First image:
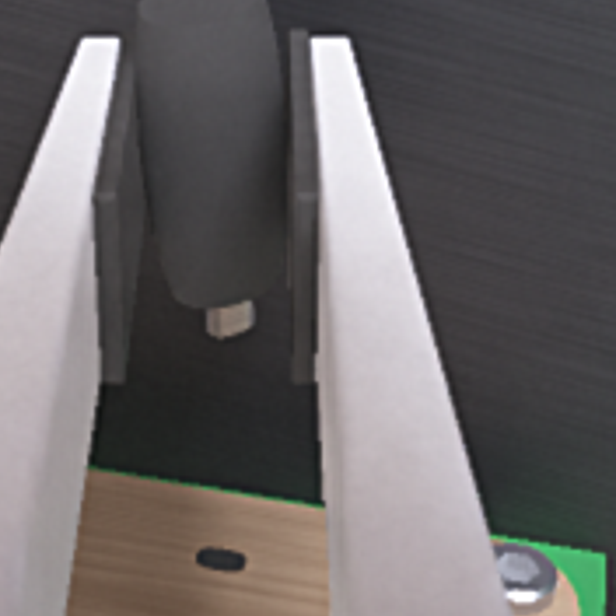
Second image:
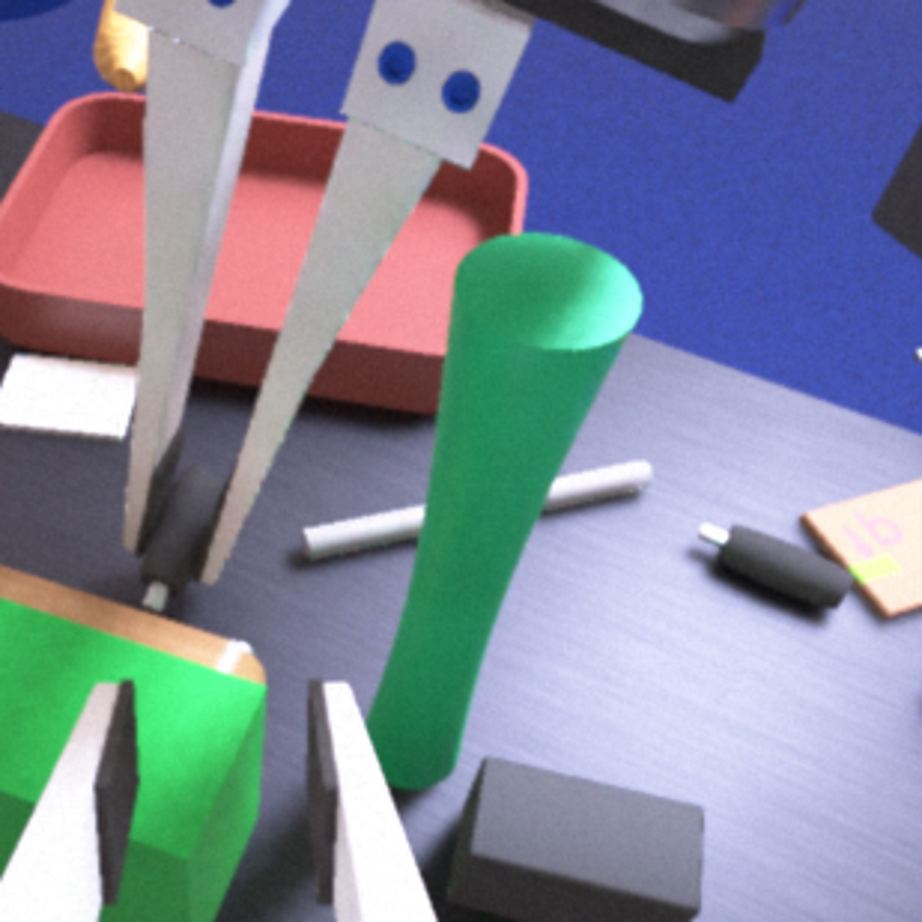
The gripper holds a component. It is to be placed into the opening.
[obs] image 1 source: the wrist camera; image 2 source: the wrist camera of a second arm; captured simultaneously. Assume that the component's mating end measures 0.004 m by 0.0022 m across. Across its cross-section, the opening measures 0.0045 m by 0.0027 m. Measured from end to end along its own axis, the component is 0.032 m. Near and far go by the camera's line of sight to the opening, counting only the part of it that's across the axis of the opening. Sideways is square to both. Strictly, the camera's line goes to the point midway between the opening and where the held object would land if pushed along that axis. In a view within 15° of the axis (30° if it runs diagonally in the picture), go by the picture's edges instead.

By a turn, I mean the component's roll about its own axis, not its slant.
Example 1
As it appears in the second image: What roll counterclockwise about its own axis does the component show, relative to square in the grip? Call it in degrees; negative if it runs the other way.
-23.4
